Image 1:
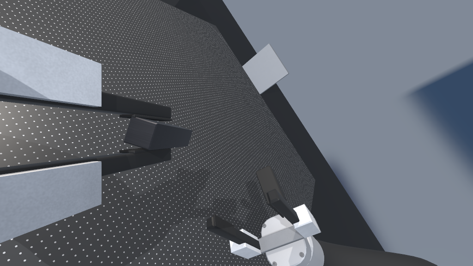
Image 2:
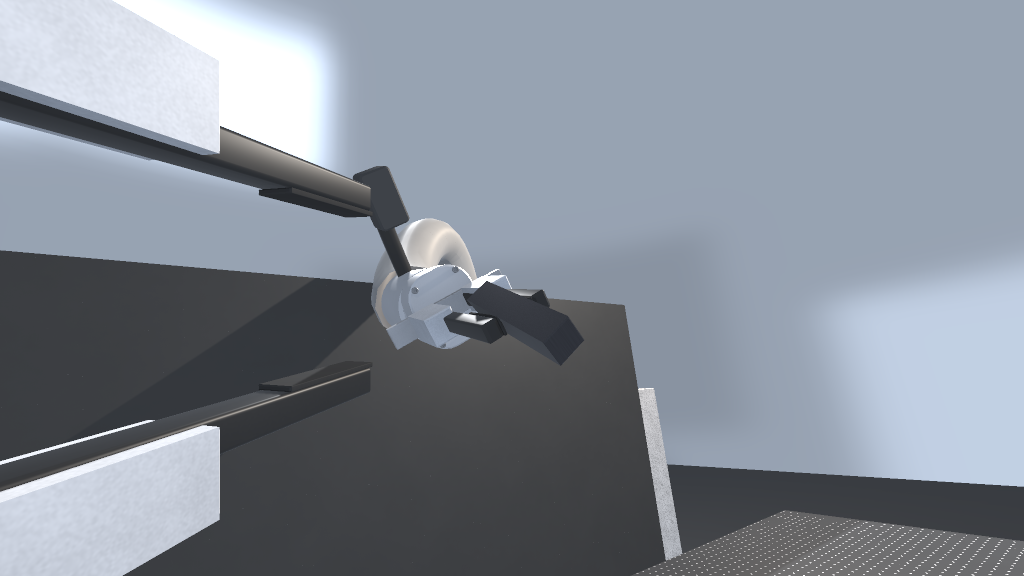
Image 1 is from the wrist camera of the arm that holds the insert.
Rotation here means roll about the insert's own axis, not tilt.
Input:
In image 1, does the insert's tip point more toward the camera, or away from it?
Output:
away

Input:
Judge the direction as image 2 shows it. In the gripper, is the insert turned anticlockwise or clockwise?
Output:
anticlockwise

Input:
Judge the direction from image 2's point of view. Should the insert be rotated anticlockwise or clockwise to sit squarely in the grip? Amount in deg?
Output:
clockwise, 17°
